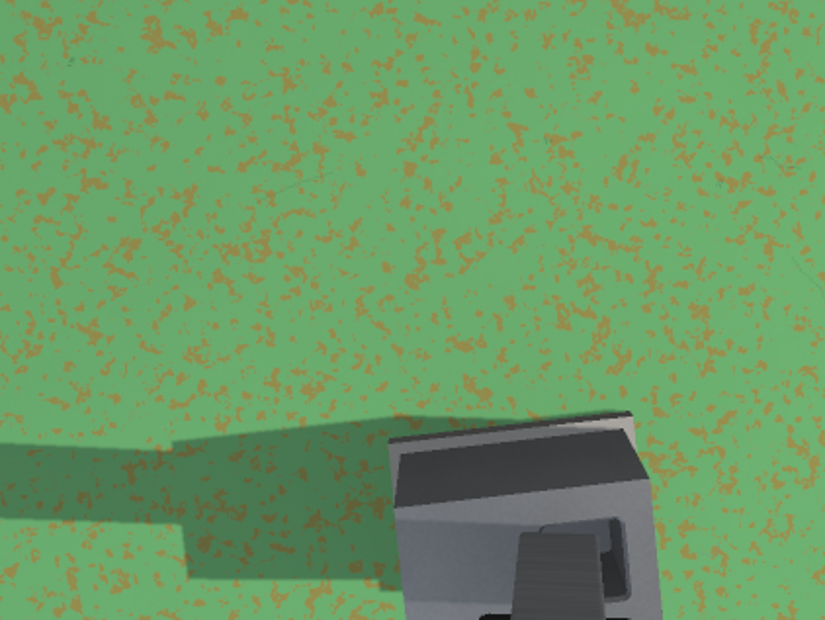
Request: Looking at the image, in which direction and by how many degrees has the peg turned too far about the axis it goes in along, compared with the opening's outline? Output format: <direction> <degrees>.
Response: clockwise 6
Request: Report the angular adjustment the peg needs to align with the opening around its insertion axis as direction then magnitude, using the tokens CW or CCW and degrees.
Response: CCW 6
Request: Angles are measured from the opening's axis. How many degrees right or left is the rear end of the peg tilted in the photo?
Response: 6° left.
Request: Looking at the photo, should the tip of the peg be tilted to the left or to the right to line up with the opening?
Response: To the left.
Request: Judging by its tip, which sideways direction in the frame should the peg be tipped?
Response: Left
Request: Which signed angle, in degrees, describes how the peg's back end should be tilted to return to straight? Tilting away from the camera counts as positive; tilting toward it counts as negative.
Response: +4°
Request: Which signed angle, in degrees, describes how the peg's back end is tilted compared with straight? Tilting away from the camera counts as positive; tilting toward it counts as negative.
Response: -4°
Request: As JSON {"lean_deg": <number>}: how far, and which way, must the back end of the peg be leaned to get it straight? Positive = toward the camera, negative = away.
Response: {"lean_deg": -4}
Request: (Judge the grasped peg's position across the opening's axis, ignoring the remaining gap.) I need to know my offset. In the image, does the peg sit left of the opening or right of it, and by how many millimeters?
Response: Left of it, 5.2 mm
